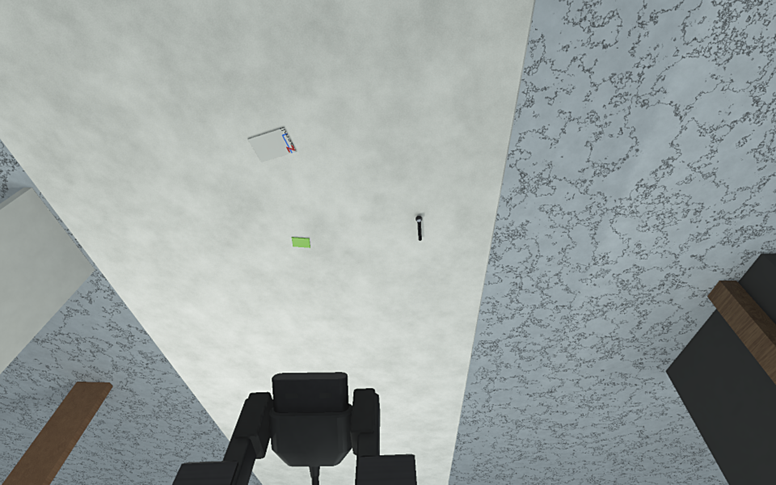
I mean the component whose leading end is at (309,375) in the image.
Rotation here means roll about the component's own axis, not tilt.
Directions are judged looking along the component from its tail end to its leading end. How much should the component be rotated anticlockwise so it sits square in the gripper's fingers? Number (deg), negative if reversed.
-2

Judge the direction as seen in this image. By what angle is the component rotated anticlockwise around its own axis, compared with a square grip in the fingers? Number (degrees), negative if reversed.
-2
